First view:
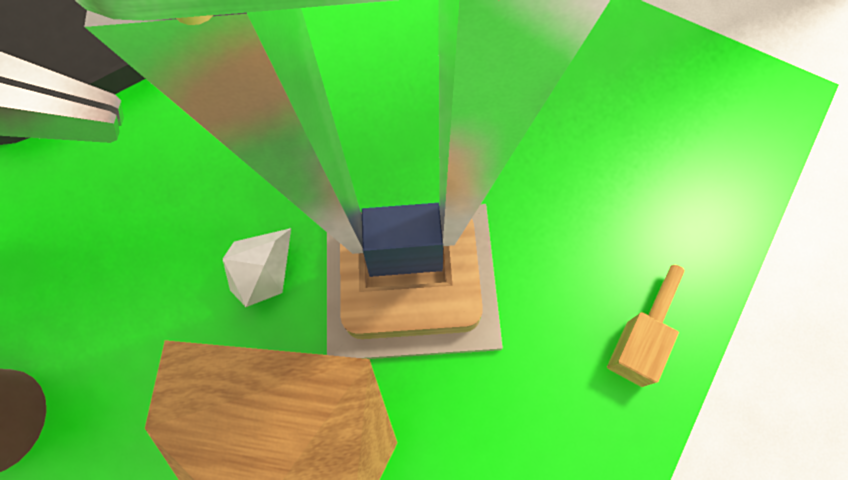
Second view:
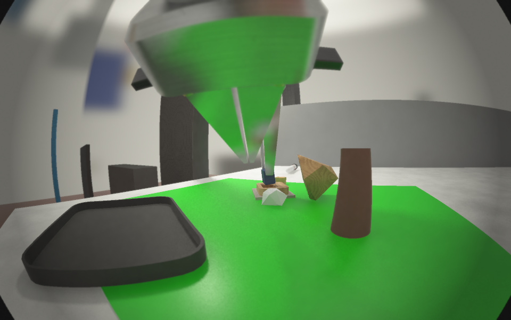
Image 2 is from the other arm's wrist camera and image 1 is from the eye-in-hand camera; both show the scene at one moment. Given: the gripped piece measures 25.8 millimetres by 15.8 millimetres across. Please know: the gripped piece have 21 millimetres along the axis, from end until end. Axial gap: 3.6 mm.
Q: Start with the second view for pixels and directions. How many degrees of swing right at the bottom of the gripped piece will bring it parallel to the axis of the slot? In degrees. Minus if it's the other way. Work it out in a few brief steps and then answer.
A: Bottom at x=268, y=183
10 mm back along its center line: x=268, y=176
If it were straight, that would be at x=268, y=176
The difference has a component of 0.7 px left
At about 0.65 px/mm, that's 0.7 / 0.65 = 1.1 mm
Its rear end leans asin(1.1 / 10) = 6° that way, so its bottom points right
Answer: -6
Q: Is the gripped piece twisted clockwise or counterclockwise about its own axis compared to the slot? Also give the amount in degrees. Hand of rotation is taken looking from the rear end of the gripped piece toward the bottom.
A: counterclockwise, 1°
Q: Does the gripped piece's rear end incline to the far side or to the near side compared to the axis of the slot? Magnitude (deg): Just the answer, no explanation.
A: near side, 1°
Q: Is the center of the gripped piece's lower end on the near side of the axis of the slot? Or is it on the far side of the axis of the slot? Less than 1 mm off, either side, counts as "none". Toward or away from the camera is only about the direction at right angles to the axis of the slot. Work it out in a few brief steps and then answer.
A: The second view: bottom at x=268, y=183, slot at x=268, y=185
The first view: bottom at x=404, y=254, slot at x=404, y=257
Let g be the gap along the axis, d the offset away from the second view's camera, and s the offset to the right in the second view
s ≈ -0.1 mm
In the second view it looks 3.6 mm out along the axis: 0.98 g + 0.19 d = 3.6
In the first view it looks 0.4 mm across the axis (right is positive): 0.96 d - 0.27 s = 0.4
Solving: g = 3.6 mm, d = 0.4 mm
Answer: none
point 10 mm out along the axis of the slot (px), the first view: x=402, y=248
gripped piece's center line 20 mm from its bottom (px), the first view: x=401, y=227
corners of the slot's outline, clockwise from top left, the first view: x=363, y=235, x=442, y=230, x=446, y=280, x=364, y=286
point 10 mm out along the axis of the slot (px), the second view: x=268, y=178
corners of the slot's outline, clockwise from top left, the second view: x=261, y=183, x=273, y=183, x=277, y=186, x=264, y=187
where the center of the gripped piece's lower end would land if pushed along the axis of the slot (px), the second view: x=268, y=185
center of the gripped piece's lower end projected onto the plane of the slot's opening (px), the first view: x=405, y=257
